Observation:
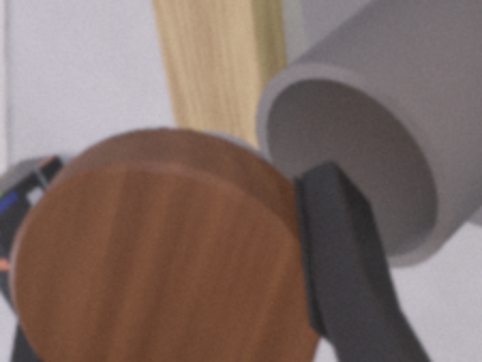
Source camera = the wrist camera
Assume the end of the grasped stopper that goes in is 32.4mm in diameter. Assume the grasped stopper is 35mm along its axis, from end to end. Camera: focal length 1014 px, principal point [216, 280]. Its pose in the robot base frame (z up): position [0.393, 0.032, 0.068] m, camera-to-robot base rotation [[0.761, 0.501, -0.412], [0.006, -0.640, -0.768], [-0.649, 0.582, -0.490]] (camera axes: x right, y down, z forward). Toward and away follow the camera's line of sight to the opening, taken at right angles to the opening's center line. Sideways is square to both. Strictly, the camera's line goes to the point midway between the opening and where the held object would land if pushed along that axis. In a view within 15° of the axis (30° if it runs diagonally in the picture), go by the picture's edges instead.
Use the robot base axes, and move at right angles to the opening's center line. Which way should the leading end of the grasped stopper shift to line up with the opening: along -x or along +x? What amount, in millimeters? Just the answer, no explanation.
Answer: +x, 19.0 mm
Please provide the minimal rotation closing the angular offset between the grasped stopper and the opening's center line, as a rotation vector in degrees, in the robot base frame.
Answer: [18, -27, 0]
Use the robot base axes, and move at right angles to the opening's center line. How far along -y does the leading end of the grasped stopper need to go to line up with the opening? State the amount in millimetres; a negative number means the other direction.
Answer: -10.2
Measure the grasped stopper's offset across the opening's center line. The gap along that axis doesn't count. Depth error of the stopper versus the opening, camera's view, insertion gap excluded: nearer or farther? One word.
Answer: farther
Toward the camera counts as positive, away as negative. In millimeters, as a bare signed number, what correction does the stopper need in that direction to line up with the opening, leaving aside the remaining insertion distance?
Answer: 18.4
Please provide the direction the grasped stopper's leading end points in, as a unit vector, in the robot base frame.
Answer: [-0.45, -0.30, -0.84]
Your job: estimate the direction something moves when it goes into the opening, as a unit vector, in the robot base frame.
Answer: [0.00, 0.00, -1.00]
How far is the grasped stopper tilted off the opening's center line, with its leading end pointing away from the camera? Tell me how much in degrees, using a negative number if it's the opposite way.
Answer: 29.8
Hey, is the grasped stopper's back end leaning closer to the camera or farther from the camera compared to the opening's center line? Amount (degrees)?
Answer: Closer, 29.8 deg
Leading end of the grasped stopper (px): [212, 197]
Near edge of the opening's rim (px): [405, 126]
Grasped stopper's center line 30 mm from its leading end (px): [168, 292]
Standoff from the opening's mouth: 10.7 mm
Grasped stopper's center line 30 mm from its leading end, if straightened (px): [84, 303]
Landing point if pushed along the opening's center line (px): [252, 163]
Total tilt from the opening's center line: 32.6 deg
